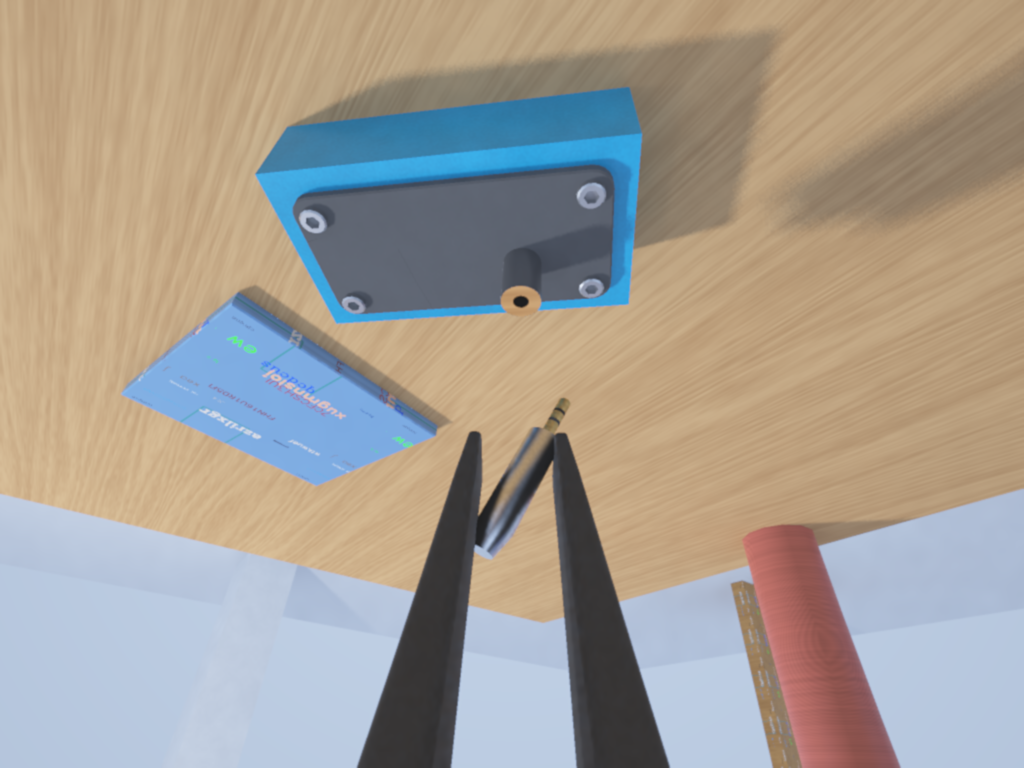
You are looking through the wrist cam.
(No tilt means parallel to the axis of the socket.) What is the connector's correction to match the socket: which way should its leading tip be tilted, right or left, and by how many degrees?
Left, 26 degrees
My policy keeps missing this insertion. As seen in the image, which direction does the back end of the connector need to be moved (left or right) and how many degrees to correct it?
Right, 26 degrees
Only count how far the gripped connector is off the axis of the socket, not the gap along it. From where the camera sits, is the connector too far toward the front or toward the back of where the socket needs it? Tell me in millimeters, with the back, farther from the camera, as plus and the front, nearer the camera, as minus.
+30.0 mm
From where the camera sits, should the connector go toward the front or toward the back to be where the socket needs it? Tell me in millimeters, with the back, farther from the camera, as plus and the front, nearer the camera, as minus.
-30.0 mm
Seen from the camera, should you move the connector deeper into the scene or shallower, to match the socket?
Shallower
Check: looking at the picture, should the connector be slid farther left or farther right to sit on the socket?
Farther left
